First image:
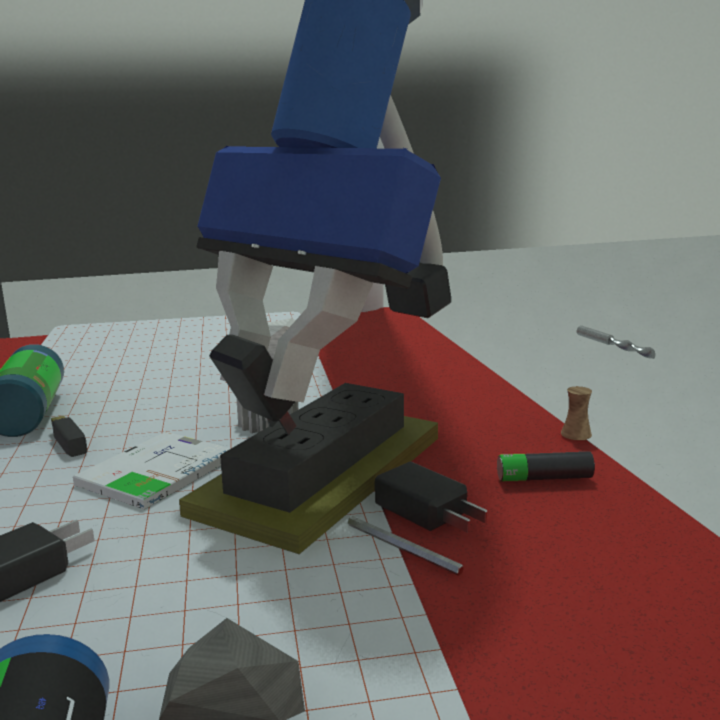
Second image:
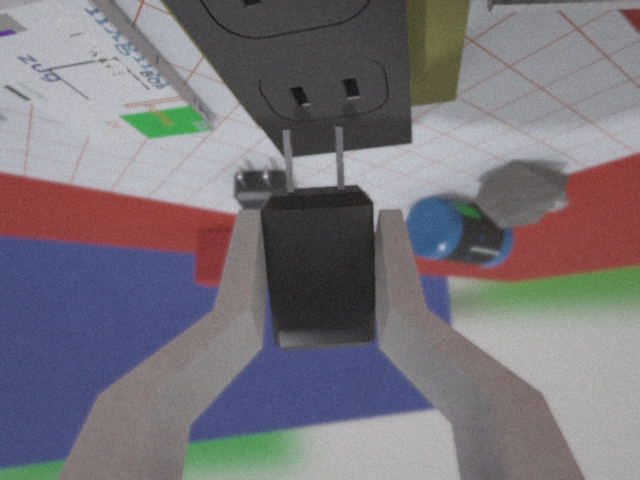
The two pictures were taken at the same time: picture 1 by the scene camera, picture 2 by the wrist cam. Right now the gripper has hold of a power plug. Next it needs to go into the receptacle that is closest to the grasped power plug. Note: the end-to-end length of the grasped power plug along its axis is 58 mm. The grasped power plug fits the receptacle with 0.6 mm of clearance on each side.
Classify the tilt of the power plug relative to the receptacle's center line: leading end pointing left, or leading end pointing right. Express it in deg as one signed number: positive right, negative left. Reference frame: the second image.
-2
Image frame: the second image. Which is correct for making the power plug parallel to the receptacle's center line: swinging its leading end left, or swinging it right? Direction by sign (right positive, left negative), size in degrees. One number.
+2
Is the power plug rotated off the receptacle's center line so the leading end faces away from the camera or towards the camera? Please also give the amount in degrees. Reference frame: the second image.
Towards, 31°
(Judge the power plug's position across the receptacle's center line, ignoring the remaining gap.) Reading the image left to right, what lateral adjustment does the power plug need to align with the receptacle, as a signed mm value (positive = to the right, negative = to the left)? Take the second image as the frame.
+3.2 mm
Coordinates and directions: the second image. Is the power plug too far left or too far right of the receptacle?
left
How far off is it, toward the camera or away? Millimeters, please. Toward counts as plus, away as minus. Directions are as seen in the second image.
-3.6 mm
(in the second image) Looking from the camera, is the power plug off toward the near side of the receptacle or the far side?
Far side
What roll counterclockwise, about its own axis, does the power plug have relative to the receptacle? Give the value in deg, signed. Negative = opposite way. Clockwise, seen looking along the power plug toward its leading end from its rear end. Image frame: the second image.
-13
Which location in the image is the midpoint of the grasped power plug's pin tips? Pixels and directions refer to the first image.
(283, 426)
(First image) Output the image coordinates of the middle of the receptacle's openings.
(293, 438)
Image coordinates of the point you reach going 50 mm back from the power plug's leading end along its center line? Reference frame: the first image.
(241, 359)
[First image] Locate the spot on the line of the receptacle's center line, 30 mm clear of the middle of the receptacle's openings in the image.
(291, 383)
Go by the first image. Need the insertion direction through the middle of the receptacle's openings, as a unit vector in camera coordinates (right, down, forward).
[0.02, 0.95, 0.31]
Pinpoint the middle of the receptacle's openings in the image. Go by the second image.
(325, 93)
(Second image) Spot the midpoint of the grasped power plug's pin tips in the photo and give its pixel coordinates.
(312, 126)
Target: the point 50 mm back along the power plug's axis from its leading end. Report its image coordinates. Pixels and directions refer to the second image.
(323, 311)
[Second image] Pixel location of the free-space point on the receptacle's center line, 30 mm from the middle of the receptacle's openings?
(327, 213)
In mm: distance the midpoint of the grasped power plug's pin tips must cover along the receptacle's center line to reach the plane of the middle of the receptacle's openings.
6.7 mm
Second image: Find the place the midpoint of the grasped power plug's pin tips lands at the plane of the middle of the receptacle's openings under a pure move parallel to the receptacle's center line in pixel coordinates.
(312, 101)
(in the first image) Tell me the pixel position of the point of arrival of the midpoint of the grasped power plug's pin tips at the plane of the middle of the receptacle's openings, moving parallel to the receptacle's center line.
(284, 438)
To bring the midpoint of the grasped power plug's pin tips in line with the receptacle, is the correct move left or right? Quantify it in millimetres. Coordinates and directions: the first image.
Right, 4.8 mm
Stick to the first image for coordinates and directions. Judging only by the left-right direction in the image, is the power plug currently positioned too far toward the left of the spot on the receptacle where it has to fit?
Yes
